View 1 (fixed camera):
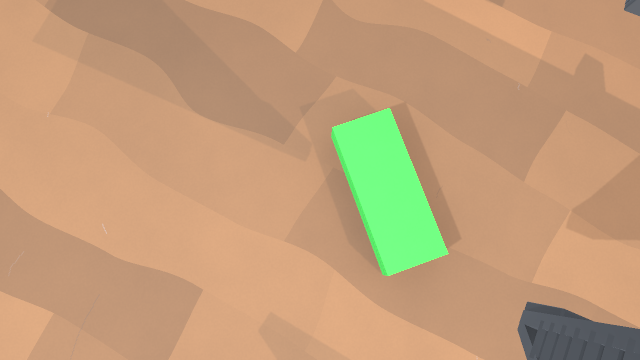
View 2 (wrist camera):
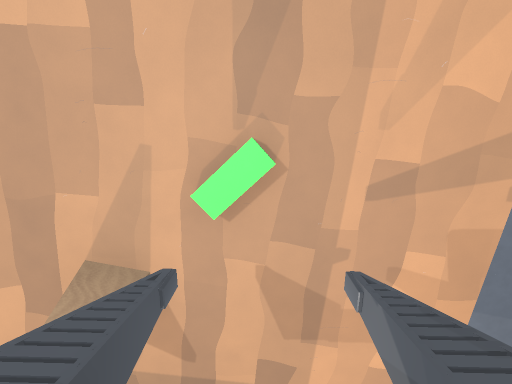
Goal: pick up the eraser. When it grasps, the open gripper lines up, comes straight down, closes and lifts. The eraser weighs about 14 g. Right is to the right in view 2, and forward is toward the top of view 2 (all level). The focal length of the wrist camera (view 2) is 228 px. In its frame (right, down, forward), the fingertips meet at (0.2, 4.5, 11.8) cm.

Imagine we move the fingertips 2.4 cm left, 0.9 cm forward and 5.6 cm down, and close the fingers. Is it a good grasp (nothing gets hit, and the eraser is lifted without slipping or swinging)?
No.

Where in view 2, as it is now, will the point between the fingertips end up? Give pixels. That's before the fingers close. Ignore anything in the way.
(228, 223)

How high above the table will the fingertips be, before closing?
0.5 cm

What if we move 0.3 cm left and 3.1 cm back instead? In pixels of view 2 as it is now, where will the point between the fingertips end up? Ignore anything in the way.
(253, 329)

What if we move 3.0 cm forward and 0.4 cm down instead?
(260, 221)

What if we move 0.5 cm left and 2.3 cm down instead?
(252, 256)

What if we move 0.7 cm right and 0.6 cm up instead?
(273, 287)

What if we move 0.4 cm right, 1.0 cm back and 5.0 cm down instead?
(266, 250)

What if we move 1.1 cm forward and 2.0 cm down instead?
(260, 241)

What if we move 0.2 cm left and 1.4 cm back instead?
(255, 301)
